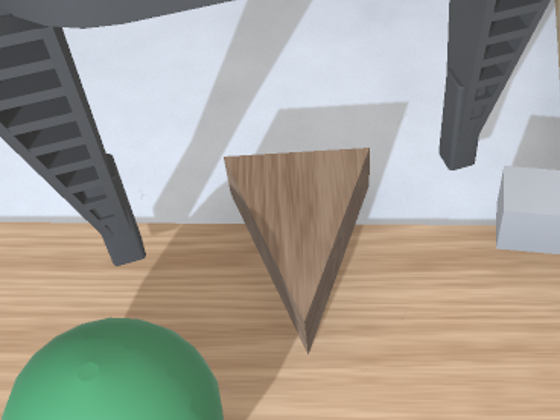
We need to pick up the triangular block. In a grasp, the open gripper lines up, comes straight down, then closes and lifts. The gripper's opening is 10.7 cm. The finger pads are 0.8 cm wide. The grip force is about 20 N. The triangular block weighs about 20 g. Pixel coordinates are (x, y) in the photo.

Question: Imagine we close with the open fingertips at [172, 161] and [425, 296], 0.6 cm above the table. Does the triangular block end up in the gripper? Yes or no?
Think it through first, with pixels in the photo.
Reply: Way in: clear.
The fingers overlap it by 1.3 cm from their tips.
Width at the pads: 5.1 cm
Once gripped, the pads press on it about 10° from head-on.
Weight: about 20 g
Center of mass: [301, 221], 0.8 cm horizontally from the middle of where it's gripped
The pads can hold that.
Answer: Yes
